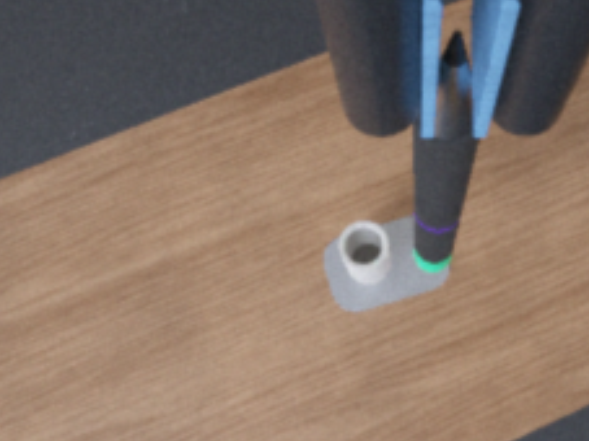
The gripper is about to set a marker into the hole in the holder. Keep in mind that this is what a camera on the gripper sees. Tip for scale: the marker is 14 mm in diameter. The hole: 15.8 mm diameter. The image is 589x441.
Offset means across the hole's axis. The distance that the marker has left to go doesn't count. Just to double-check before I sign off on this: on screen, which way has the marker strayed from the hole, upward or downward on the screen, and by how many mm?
Downward, 9 mm

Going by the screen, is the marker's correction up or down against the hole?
The correction is up on the screen.

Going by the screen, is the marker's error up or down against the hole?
The error is down on the screen.

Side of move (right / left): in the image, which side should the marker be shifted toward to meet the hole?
Left
